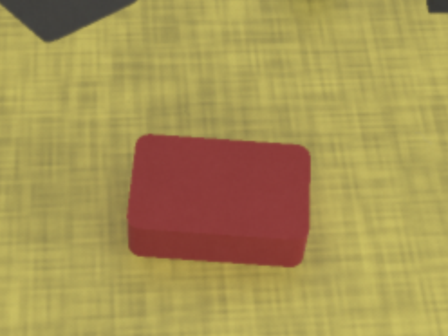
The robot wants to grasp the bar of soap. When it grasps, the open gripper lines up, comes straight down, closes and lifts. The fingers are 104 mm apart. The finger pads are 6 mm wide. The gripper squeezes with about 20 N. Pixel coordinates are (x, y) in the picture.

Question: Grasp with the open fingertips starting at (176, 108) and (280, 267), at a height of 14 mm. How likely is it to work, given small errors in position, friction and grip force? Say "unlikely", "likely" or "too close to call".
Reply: likely
